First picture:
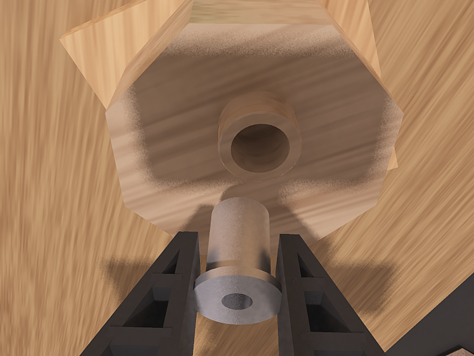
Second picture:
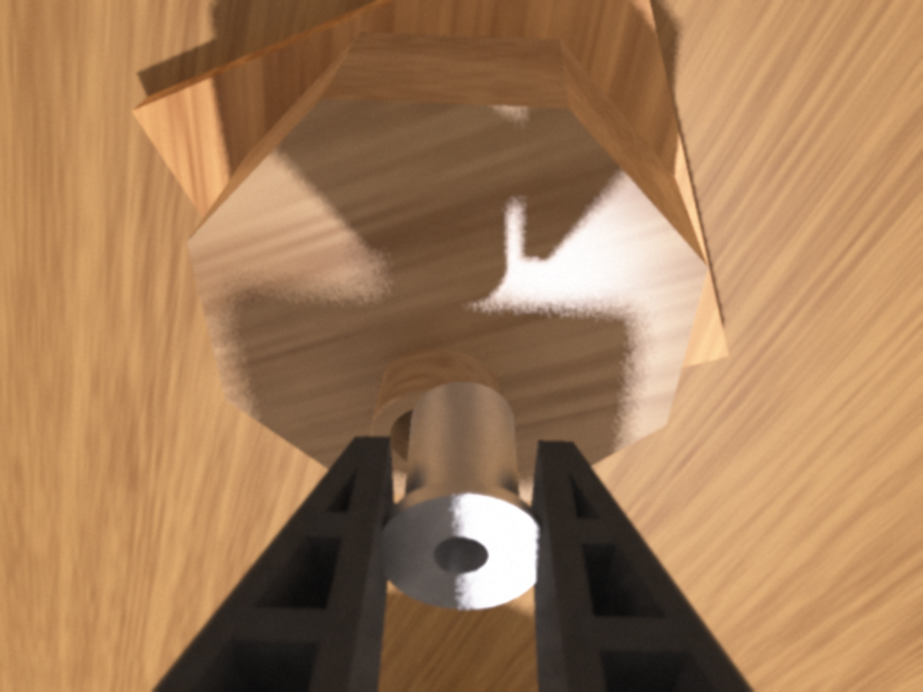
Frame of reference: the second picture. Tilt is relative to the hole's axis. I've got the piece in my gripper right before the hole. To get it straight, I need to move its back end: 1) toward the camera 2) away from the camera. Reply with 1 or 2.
2
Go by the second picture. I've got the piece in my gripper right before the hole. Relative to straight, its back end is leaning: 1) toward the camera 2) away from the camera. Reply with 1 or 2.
1
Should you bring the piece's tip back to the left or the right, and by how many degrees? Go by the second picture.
The right, 3°
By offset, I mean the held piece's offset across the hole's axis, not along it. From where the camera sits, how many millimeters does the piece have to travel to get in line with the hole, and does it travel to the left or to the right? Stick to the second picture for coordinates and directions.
4 mm, to the left
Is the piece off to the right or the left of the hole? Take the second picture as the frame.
It's off to the right.
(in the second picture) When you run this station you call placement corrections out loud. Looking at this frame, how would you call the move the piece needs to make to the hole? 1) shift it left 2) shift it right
1
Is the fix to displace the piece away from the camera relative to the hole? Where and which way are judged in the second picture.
Yes
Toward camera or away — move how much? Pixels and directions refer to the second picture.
13 mm away from the camera.
